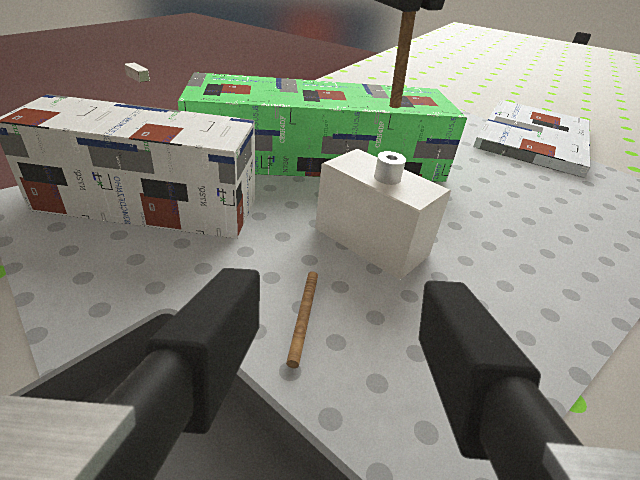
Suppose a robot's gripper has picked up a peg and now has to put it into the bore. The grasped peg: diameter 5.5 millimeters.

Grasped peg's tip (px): (395, 105)
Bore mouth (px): (391, 157)
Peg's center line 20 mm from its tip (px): (401, 61)
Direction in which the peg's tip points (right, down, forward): [-0.01, 0.75, 0.67]
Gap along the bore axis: 26.3 mm
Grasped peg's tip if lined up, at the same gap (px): (403, 106)
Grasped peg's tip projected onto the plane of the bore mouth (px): (384, 157)
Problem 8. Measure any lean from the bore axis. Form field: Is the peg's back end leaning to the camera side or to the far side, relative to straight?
The back end leans 5° to the camera side.
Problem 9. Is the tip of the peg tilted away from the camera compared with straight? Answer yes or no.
yes
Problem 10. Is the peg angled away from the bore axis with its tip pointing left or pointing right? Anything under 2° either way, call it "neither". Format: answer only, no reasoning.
Right
